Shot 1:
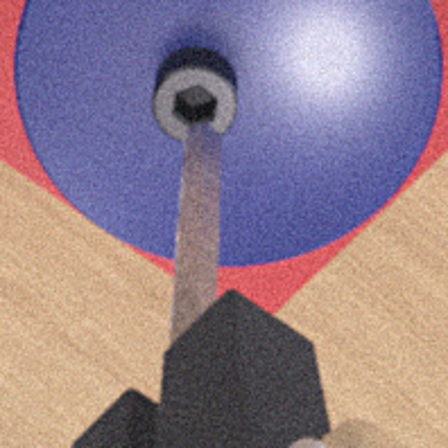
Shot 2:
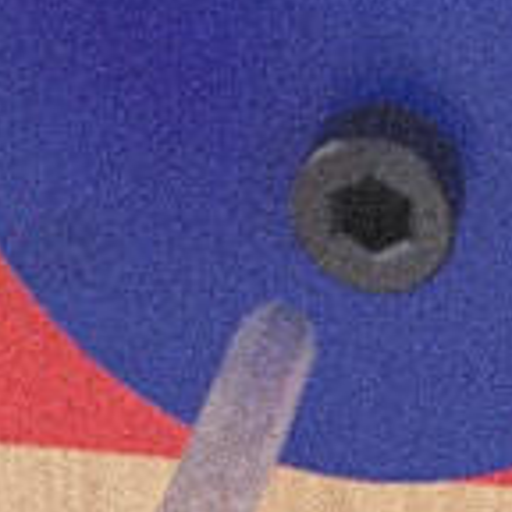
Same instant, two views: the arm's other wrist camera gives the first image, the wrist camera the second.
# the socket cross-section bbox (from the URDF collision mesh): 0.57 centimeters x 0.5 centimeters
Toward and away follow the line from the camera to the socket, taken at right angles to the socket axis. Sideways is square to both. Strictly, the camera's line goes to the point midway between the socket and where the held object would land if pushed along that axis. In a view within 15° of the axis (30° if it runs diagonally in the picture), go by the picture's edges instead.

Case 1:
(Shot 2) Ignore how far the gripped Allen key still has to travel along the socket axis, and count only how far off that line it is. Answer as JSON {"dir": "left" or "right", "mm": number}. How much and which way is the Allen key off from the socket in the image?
{"dir": "left", "mm": 3}
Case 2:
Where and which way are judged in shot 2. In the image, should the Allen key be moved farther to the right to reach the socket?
Yes
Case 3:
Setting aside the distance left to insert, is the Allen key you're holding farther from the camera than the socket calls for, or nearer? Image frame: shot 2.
Farther
